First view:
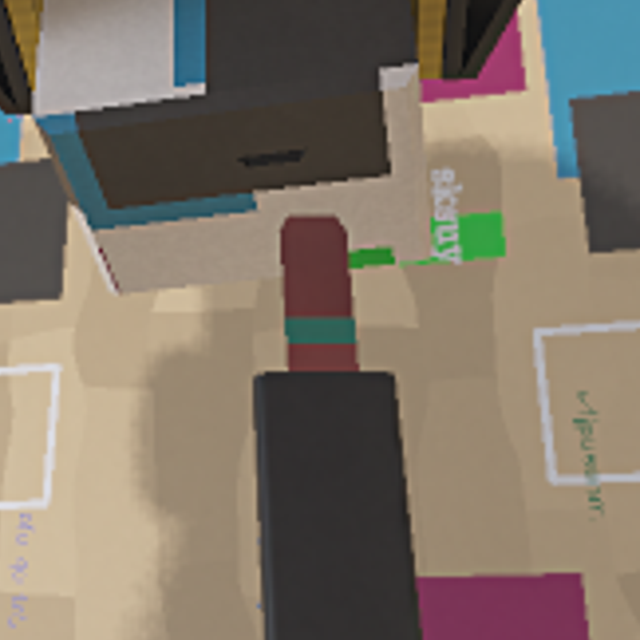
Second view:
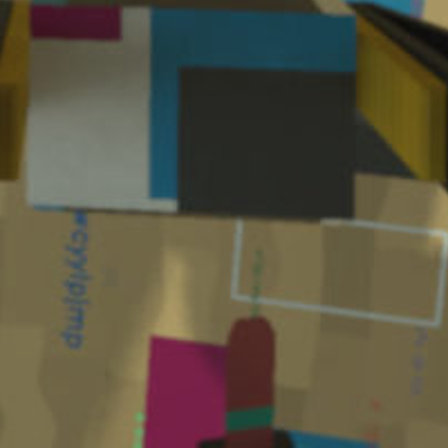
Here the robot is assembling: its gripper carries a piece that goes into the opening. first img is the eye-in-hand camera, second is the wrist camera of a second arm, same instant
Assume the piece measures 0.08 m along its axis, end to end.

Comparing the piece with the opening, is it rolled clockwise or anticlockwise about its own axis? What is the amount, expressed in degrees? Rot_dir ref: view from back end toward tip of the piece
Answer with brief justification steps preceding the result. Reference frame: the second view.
Across its tip, its midline runs from (233, 322) to (266, 318)
Matched to the opening, that would run from (232, 319) to (267, 321)
So it's rolled about 12° clockwise
So: 12° clockwise
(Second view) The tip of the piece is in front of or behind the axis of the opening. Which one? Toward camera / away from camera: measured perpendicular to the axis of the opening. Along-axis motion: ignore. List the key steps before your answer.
The second view: tip at (250, 320), opening at (212, 181)
The first view: tip at (311, 217), opening at (272, 158)
Let g be the gap along the axis, d the offset away from the second view's camera, and s the offset to the right in the second view
s ≈ 4.0 mm
In the second view it looks 11.8 mm out along the axis: 0.88 g - 0.47 d + 0.01 s = 11.8
In the first view it looks 4.7 mm out along the axis: 0.78 g + 0.61 d - 0.15 s = 4.7
Solving: g = 10.7 mm, d = -5.0 mm
So: in front
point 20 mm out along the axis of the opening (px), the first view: (282, 362)
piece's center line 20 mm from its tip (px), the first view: (329, 463)
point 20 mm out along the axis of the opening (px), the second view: (210, 369)
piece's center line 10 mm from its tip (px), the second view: (247, 414)
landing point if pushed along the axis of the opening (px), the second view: (251, 212)
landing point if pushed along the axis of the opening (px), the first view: (303, 112)
